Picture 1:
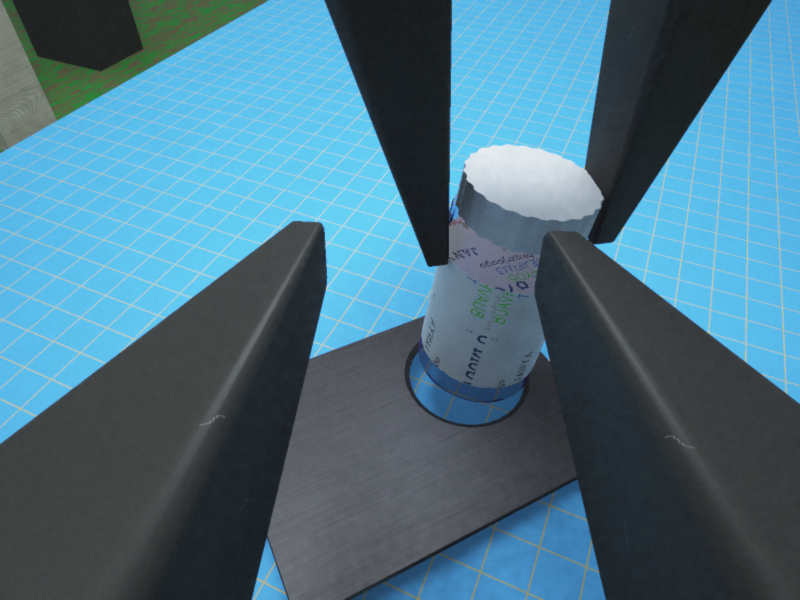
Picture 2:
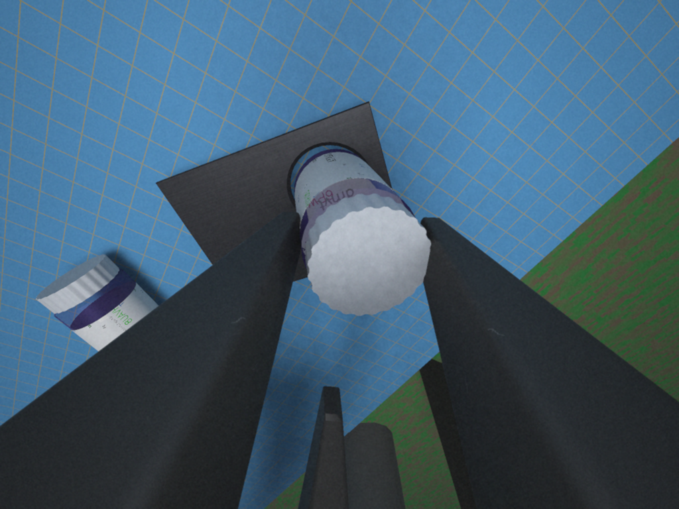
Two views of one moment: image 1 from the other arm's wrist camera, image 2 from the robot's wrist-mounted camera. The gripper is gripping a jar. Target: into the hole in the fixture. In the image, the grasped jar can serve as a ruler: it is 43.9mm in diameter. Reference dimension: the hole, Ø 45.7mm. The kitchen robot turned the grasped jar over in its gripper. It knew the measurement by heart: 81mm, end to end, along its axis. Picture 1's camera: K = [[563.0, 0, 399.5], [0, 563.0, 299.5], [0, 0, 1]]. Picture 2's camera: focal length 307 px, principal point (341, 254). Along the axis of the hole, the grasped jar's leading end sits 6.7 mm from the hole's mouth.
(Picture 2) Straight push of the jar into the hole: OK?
Not yet. Tilt the jar's rear end 8° left, pivoting on its leading end. Move the jar 2.1 mm left and 1.1 mm farther from the camera. Then guide it straight in.
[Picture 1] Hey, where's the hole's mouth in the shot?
(466, 372)
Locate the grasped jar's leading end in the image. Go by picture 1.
(472, 359)
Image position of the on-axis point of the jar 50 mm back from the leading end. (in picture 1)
(505, 261)
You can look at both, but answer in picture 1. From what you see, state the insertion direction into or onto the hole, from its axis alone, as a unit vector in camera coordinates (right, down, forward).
[-0.01, 0.70, 0.72]
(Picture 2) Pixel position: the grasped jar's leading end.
(334, 189)
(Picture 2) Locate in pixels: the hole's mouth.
(330, 187)
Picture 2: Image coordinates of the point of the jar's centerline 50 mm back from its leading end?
(352, 226)
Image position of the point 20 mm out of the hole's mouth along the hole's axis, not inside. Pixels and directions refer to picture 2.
(330, 200)
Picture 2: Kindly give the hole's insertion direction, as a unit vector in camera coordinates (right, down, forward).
[-0.04, -0.53, 0.85]
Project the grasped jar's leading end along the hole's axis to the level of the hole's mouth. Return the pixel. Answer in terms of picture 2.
(333, 185)
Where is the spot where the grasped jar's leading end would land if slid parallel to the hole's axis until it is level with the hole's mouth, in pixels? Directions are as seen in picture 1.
(471, 370)
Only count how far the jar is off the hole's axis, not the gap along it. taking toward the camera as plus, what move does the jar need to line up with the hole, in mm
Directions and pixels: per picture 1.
+1.7 mm
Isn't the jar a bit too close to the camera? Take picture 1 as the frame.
No
